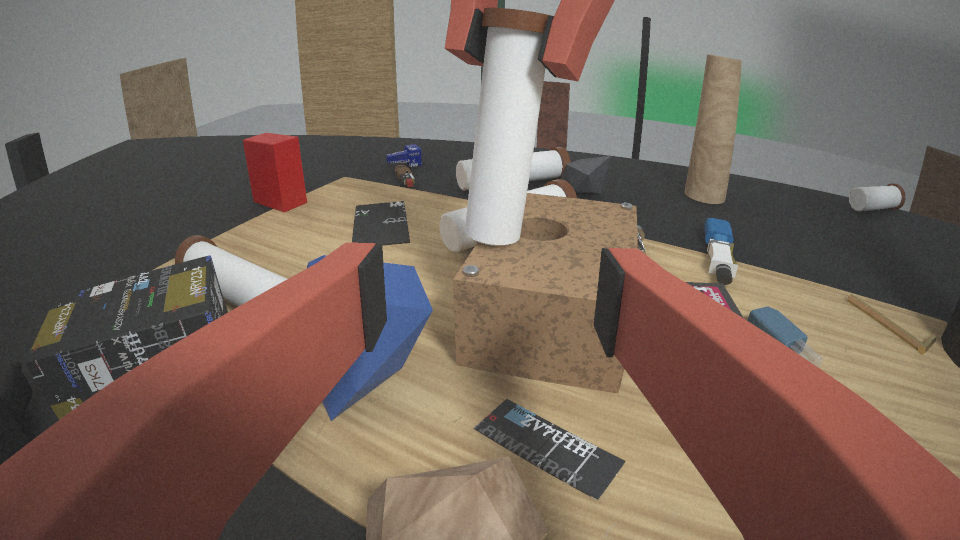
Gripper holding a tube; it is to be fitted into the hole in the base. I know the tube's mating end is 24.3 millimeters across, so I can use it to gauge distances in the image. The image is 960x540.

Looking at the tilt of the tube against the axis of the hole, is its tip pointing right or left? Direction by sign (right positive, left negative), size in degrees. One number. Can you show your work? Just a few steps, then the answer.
Tip at (492, 235)
50 mm back along its center line: (507, 122)
If it were straight, that would be at (492, 122)
The difference has a component of 13.9 px right
At about 2.5 px/mm, that's 13.9 / 2.5 = 5.6 mm
Its back end leans asin(5.6 / 50) = 6° that way, so its tip points left
Answer: -6
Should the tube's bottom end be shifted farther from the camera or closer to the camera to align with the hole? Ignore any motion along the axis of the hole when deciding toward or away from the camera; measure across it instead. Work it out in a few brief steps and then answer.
Tip at (492, 235), hole at (539, 227)
Gap along the axis ≈ 1.5 mm
Pushed straight in, it lands at (492, 238)
Its miss has a component of 12.9 px closer to the camera
Scale that way ≈ 0.94 px/mm
Offset = 12.9 / 0.94 = 13.7 mm
Answer: farther
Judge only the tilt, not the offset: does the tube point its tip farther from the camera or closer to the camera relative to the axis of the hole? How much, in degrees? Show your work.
Tip at (492, 235)
50 mm back along its center line: (507, 122)
If it were straight, that would be at (492, 122)
The difference has a component of 1.4 px farther from the camera
At about 0.51 px/mm, that's 1.4 / 0.51 = 2.7 mm
Its back end leans asin(2.7 / 50) = 3° that way, so its tip points closer to the camera
Answer: closer, 3°
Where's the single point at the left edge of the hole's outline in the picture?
(510, 226)
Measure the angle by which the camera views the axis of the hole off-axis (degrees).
66°
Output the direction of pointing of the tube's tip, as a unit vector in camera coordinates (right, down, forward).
[-0.11, 0.89, 0.45]
